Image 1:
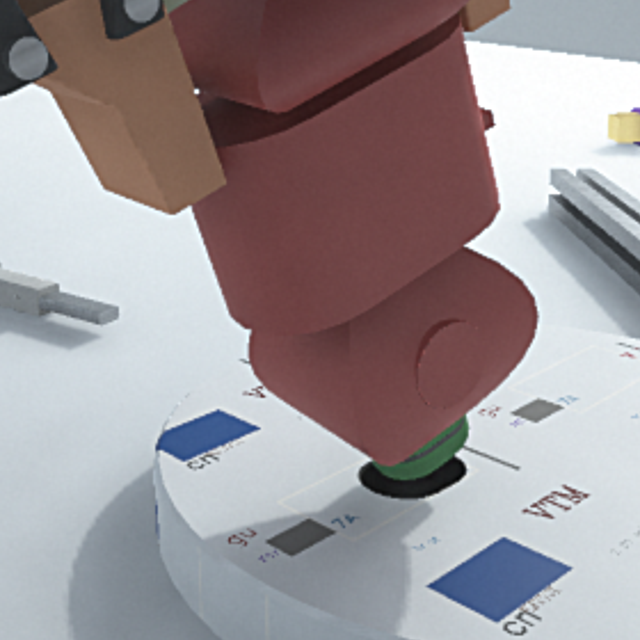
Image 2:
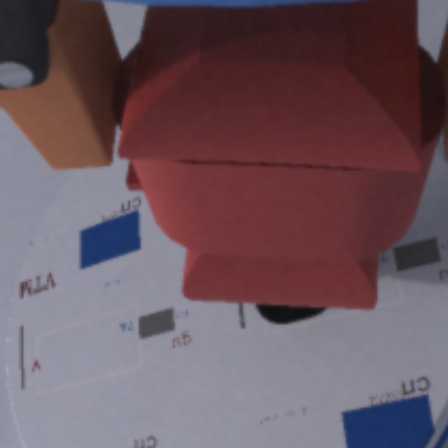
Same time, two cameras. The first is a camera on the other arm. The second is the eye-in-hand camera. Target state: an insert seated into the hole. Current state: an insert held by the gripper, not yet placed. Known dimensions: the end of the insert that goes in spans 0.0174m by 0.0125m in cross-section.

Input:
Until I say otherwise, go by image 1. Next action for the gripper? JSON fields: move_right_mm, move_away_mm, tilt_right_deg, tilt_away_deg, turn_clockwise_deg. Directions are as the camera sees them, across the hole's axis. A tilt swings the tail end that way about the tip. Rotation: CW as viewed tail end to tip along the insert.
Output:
{"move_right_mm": -1.4, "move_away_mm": 1.0, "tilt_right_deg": 14, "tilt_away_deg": 15, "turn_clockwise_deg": -11}
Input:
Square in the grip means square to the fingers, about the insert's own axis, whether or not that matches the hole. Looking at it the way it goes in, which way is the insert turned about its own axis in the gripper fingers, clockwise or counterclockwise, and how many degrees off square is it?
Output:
3° clockwise
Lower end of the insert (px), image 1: (421, 446)
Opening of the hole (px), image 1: (412, 471)
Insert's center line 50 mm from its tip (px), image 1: (345, 184)
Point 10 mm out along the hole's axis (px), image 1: (413, 416)
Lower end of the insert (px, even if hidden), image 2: (285, 274)
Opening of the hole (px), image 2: (295, 290)
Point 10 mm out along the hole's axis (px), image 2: (279, 274)
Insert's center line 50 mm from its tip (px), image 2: (281, 153)
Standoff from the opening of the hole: 5 mm
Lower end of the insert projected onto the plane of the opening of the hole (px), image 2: (294, 283)
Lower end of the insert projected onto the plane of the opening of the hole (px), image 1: (420, 475)
